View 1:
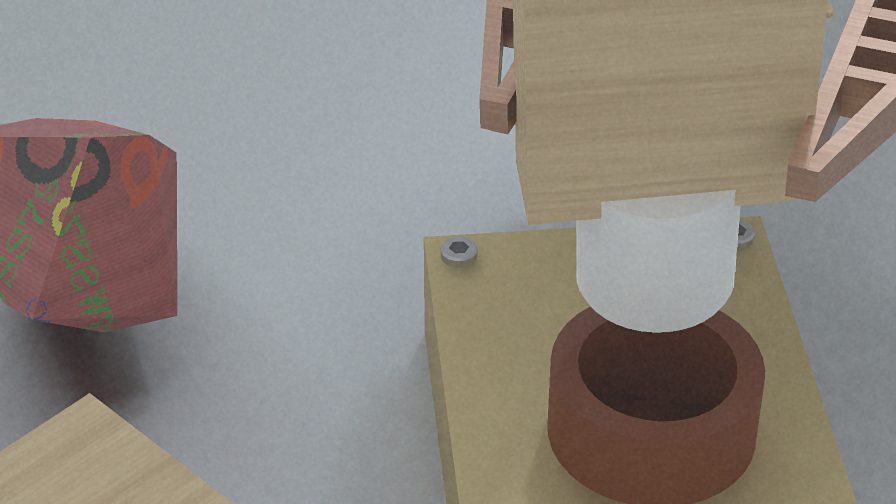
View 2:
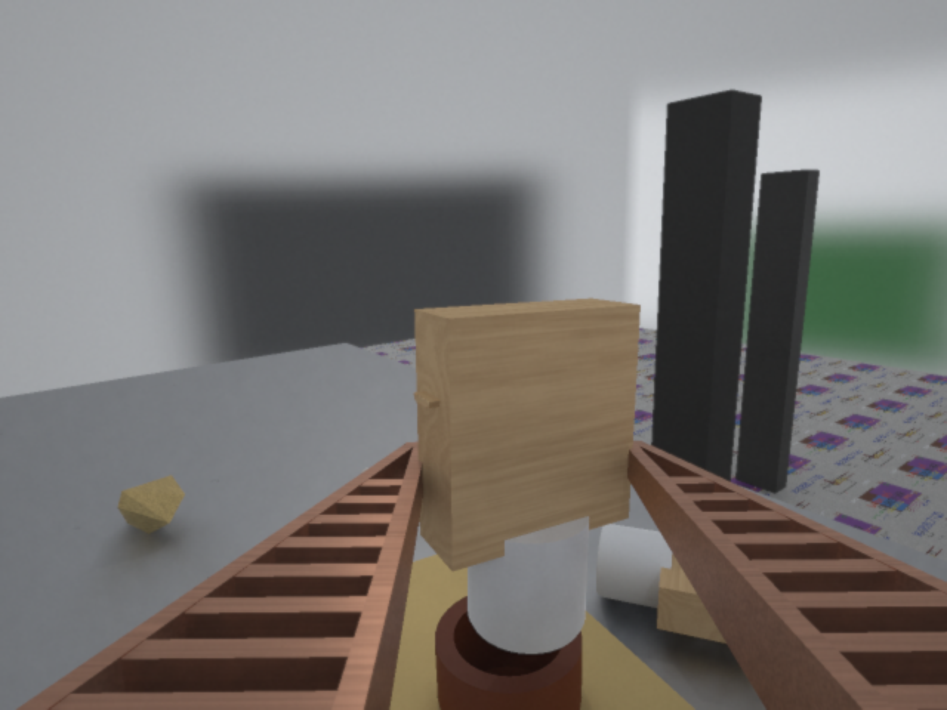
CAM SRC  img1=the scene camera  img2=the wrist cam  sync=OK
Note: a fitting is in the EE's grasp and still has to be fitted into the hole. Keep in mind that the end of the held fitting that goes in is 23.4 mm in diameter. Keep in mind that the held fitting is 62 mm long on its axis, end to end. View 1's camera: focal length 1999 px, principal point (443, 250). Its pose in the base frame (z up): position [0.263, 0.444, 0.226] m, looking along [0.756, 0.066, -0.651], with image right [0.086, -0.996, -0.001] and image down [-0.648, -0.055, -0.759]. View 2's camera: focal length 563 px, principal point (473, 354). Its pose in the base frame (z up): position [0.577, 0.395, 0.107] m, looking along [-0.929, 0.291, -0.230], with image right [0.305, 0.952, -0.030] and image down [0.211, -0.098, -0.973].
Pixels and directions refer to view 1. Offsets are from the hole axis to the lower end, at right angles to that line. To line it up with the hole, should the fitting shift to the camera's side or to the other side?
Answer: the camera's side
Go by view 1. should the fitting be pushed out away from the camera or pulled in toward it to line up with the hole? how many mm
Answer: pulled in toward the camera, 7.4 mm
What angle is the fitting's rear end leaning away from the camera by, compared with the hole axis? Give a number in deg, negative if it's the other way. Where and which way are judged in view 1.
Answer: -1.5
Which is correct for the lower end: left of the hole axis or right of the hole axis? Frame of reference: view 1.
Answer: left
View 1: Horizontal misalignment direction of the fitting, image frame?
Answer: left
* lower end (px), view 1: (654, 280)
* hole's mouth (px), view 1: (657, 364)
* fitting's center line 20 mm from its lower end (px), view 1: (659, 176)
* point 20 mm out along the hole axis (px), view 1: (667, 262)
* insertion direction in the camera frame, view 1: [0.00, 0.76, 0.65]
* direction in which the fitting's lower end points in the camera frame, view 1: [0.04, 0.75, 0.67]
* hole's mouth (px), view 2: (507, 633)
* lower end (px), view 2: (525, 614)
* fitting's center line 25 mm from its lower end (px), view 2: (527, 498)
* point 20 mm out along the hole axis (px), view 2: (506, 551)
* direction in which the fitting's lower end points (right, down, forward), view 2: [0.00, 0.98, 0.20]
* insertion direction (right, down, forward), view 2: [0.03, 0.97, 0.23]
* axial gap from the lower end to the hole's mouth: 0.0101 m
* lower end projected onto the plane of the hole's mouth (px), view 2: (526, 656)
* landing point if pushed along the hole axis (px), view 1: (650, 330)
